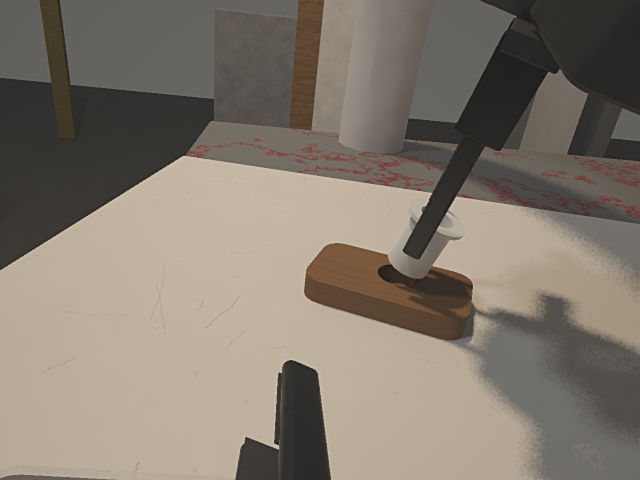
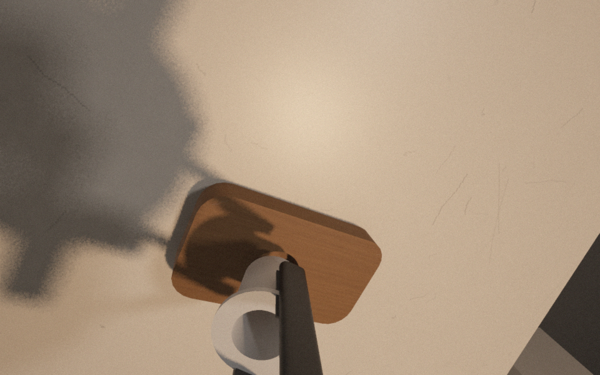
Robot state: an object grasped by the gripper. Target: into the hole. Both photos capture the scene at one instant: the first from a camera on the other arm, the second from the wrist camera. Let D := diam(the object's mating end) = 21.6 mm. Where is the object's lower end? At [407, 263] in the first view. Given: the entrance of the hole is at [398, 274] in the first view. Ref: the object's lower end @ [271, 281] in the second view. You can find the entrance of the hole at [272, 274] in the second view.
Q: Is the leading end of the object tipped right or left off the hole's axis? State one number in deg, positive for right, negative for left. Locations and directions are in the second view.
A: 13
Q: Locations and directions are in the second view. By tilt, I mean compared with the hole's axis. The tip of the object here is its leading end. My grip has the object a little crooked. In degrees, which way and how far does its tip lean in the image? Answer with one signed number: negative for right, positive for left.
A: -13°
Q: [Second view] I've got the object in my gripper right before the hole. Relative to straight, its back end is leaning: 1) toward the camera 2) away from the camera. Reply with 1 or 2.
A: 1
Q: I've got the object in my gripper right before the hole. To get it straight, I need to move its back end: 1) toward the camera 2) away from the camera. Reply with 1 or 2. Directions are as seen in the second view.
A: 2
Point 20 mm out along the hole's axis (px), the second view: [281, 309]
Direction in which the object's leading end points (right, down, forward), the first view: [-0.37, 0.76, 0.54]
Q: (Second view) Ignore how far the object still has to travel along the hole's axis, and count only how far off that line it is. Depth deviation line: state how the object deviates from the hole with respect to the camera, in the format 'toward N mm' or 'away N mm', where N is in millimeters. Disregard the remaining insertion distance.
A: toward 4 mm
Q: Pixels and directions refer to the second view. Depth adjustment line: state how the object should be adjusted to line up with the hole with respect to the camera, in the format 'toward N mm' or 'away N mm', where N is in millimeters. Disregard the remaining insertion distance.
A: away 4 mm
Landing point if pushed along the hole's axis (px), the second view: [268, 267]
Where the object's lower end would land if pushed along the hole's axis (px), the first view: [403, 278]
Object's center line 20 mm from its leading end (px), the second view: [265, 313]
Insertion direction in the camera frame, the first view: [-0.11, 0.89, 0.44]
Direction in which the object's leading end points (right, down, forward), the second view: [0.03, -0.24, 0.97]
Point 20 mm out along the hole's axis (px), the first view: [405, 240]
